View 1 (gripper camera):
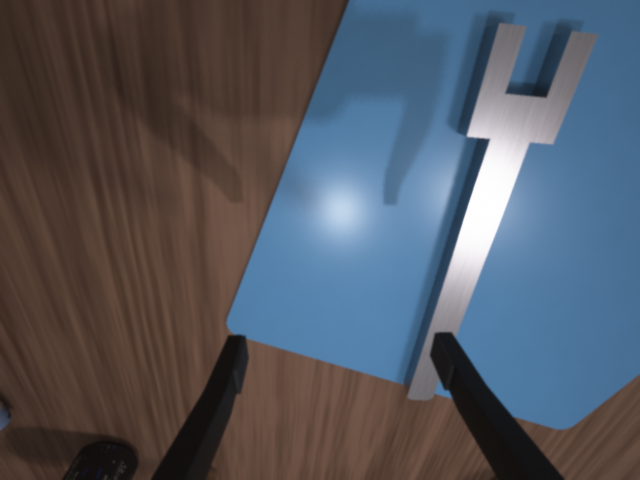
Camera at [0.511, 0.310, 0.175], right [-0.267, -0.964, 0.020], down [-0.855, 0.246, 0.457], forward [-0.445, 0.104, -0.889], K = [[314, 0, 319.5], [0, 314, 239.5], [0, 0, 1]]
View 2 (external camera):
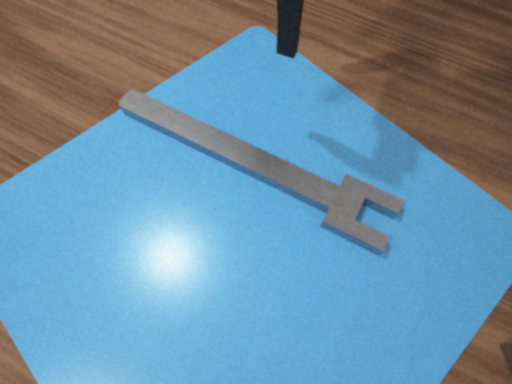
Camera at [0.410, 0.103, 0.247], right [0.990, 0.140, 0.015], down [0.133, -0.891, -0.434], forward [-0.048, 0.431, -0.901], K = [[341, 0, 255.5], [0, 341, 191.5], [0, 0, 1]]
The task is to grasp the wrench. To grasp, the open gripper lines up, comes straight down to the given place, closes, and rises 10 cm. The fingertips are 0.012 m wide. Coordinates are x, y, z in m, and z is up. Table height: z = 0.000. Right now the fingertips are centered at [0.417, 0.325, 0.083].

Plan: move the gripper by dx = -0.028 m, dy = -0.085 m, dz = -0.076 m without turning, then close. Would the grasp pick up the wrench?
Yes.

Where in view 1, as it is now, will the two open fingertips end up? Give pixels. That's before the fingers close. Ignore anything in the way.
[416, 255] and [532, 254]

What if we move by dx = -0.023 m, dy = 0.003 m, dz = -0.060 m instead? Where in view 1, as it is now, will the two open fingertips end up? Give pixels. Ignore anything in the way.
[275, 299] and [396, 297]

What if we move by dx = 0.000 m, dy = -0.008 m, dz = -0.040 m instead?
[276, 283] and [420, 281]
